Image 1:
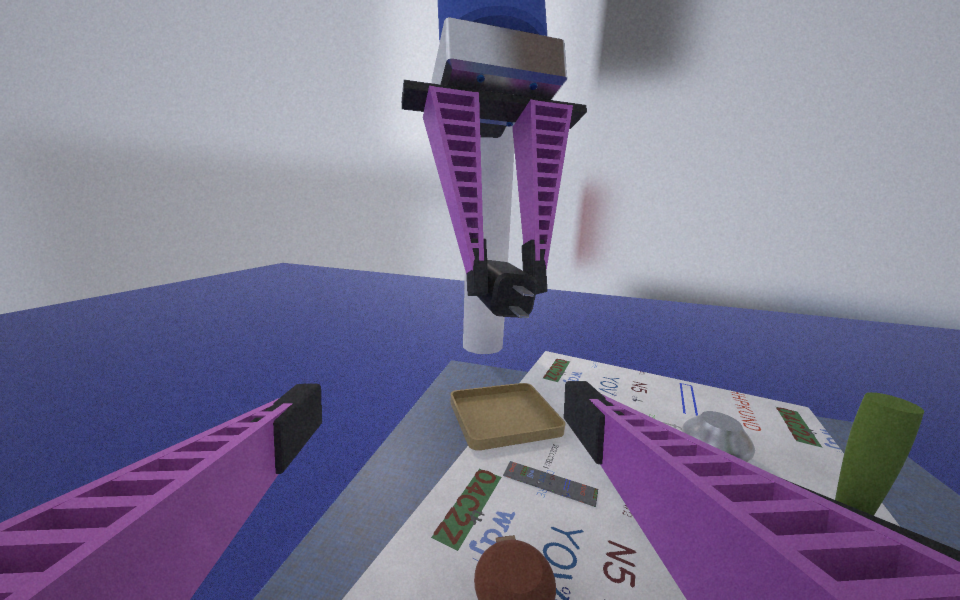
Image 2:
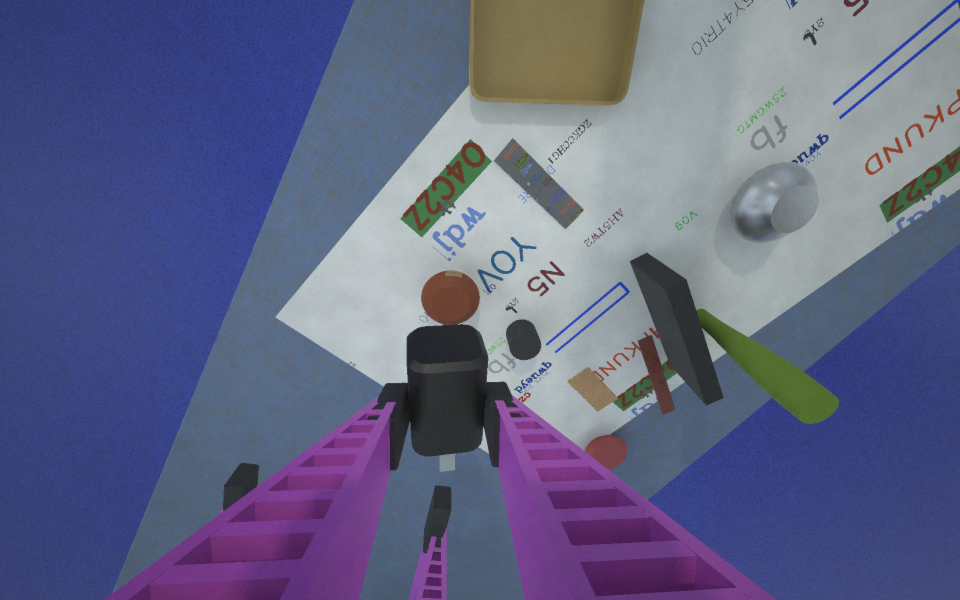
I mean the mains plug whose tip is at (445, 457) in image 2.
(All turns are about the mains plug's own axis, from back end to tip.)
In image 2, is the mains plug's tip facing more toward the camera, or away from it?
Away
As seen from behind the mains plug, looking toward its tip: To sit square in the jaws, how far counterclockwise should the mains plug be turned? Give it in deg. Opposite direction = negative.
-6
